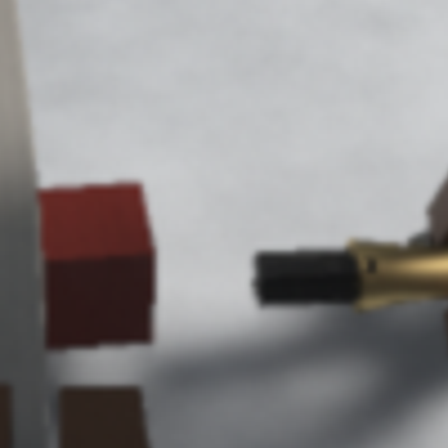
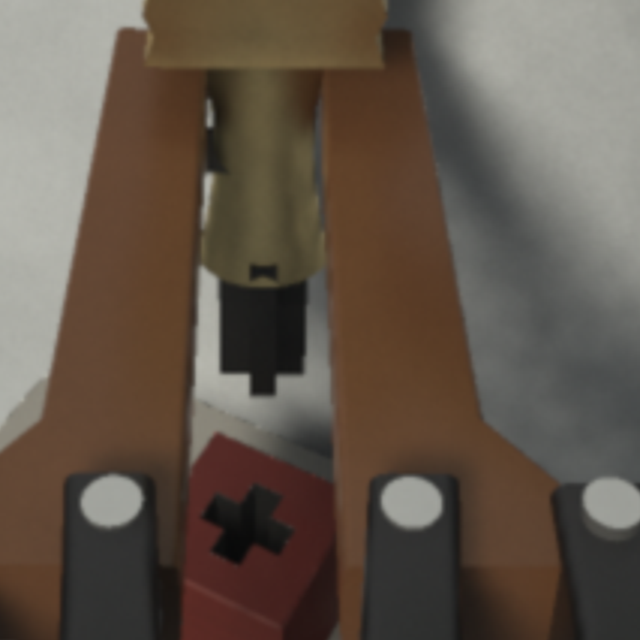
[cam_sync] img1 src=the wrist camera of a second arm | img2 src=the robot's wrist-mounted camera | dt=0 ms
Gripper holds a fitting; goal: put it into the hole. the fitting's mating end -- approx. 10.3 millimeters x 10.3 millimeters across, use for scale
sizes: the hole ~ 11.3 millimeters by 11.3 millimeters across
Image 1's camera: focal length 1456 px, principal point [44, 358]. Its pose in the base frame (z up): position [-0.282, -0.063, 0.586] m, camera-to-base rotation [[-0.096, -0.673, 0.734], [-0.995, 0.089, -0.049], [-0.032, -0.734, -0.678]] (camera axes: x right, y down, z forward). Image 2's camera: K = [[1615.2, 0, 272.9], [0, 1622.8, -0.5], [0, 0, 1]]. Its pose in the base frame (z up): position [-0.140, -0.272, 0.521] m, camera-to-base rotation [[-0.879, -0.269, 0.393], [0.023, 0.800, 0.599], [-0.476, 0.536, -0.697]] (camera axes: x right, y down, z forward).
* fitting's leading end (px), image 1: [257, 279]
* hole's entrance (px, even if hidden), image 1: [148, 262]
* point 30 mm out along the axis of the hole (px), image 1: [309, 250]
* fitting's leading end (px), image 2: [262, 365]
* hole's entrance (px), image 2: [247, 523]
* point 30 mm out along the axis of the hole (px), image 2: [243, 366]
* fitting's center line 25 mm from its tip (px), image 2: [263, 211]
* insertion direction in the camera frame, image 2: [0.00, 0.79, 0.61]
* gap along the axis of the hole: 21.0 mm
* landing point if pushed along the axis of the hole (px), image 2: [263, 472]
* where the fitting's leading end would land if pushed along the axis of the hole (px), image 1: [146, 287]

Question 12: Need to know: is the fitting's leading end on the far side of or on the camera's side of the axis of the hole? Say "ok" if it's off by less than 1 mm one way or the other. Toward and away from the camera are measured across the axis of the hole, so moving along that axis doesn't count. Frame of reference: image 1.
far side

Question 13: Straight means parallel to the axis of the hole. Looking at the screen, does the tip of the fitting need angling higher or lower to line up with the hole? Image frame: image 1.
Lower

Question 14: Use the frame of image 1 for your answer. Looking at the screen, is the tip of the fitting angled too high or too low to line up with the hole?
Too high

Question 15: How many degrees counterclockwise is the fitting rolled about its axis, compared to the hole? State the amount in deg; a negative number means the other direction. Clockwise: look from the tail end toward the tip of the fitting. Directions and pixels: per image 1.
28

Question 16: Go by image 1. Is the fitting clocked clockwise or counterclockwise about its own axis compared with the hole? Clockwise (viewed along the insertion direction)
counterclockwise
